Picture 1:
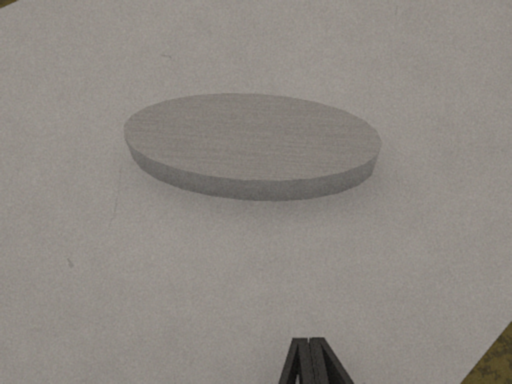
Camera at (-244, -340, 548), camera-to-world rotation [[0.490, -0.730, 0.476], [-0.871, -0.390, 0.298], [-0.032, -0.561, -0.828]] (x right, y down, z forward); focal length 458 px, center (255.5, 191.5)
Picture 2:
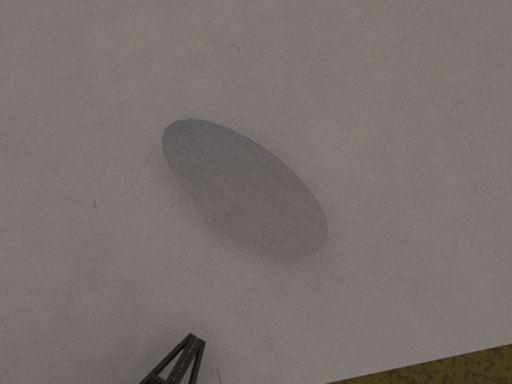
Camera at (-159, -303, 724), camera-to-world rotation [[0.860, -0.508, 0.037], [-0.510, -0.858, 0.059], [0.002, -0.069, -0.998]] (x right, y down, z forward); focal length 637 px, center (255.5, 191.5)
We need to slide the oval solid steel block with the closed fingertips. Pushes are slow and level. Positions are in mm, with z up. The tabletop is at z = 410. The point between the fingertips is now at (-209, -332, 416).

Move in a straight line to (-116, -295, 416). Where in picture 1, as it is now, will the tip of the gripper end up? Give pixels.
(326, 98)

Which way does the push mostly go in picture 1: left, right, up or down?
up

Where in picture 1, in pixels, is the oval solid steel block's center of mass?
(250, 145)

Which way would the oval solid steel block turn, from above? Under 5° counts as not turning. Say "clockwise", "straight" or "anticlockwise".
anticlockwise

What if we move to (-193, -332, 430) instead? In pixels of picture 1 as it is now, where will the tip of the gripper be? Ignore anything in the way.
(336, 288)
